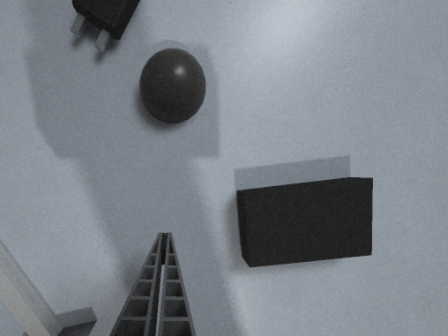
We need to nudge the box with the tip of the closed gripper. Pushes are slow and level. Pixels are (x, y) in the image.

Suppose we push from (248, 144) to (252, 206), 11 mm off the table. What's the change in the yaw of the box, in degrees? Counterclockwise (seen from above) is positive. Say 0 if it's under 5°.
21
